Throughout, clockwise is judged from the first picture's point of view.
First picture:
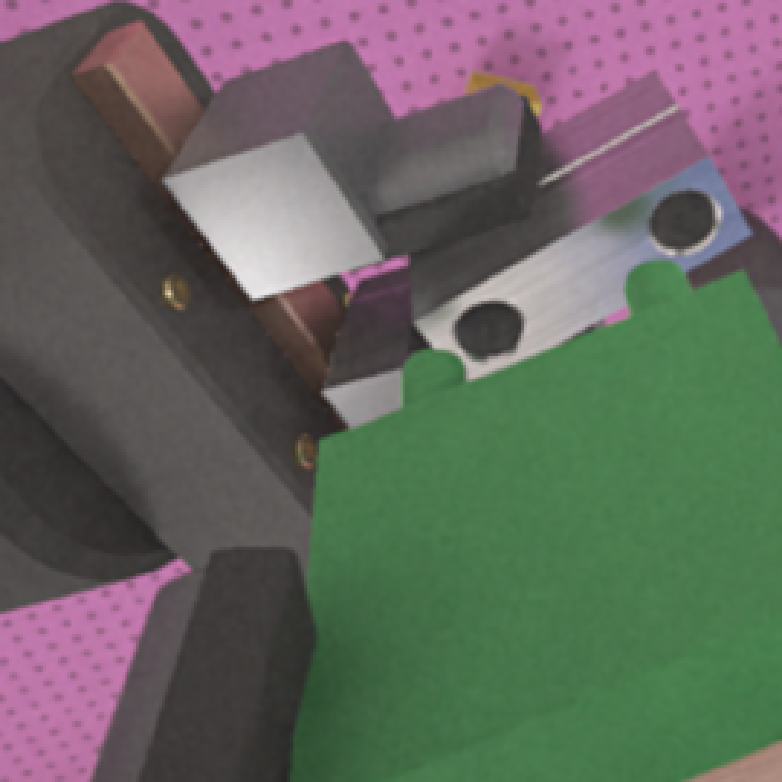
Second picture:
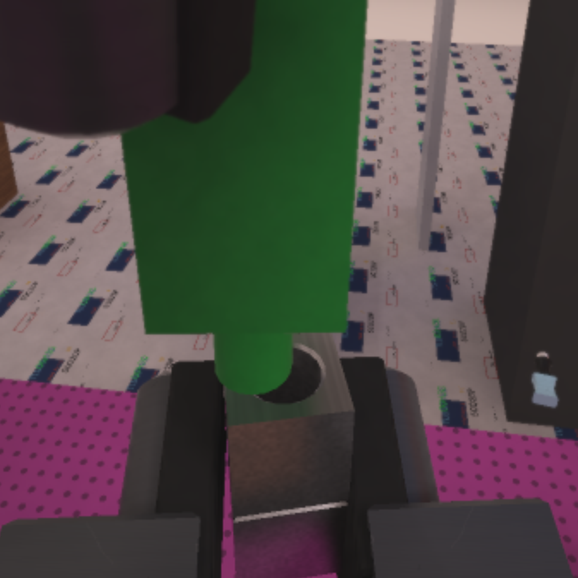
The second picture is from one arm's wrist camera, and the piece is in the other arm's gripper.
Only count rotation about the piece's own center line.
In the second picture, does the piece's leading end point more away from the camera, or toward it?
away
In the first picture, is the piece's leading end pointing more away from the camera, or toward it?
away
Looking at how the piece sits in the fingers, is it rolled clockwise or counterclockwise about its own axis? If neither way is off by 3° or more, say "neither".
counterclockwise
